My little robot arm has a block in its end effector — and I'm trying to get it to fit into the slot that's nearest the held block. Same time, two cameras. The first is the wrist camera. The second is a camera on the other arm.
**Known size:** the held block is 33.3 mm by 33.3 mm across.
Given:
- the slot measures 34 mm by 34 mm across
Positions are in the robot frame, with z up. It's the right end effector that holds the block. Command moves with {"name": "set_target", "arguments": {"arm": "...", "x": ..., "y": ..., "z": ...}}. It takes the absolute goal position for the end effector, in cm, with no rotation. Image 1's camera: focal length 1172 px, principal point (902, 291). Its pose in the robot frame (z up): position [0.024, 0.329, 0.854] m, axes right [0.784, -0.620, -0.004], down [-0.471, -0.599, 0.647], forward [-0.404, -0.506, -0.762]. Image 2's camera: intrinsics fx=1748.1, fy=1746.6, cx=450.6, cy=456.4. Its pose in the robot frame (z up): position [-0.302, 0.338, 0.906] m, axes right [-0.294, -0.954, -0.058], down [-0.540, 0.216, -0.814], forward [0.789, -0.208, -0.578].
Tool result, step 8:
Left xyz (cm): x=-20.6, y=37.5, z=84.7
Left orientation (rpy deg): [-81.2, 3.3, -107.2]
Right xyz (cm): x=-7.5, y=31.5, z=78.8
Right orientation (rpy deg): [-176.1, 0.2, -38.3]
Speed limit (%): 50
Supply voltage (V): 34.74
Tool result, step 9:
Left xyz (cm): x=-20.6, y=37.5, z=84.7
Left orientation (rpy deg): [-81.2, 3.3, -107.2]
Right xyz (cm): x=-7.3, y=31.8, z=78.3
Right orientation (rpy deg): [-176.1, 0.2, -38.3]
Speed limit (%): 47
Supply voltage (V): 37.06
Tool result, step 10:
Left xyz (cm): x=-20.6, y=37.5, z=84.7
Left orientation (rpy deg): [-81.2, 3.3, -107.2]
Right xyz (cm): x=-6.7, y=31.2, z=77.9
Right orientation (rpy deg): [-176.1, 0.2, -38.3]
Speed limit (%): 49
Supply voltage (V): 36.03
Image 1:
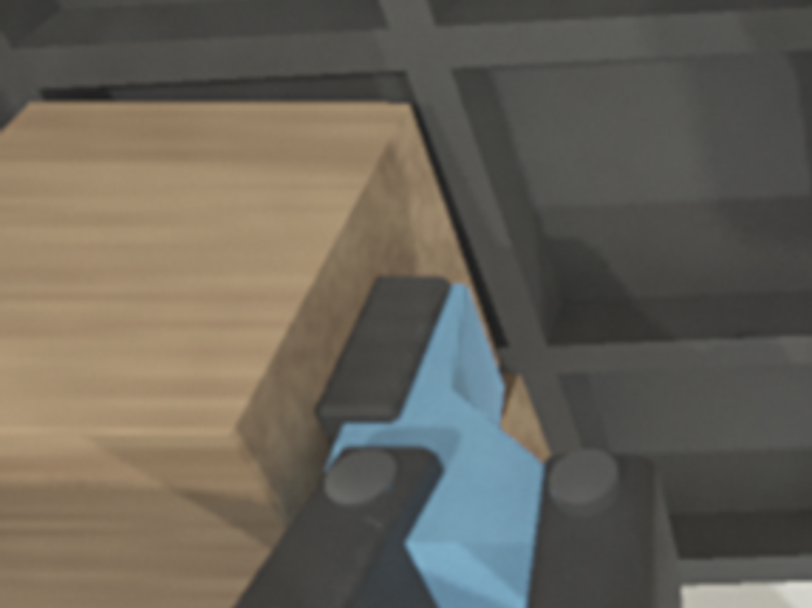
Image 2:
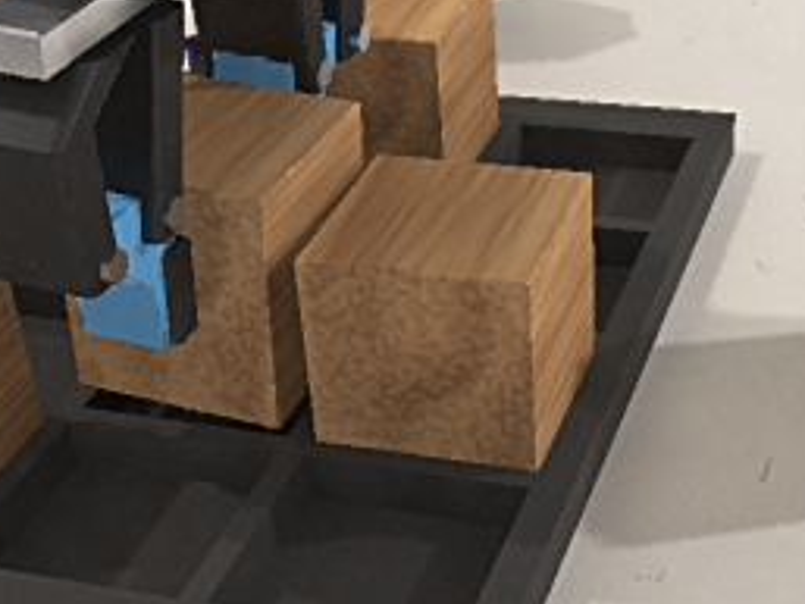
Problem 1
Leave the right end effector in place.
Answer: {"name": "set_target", "arguments": {"arm": "right", "x": -6.7, "y": 31.2, "z": 77.9}}
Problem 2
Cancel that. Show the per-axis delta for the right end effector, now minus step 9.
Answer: x=0.6, y=-0.6, z=-0.4
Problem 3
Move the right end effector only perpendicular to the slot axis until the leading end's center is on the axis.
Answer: {"name": "set_target", "arguments": {"arm": "right", "x": -6.7, "y": 31.2, "z": 77.9}}
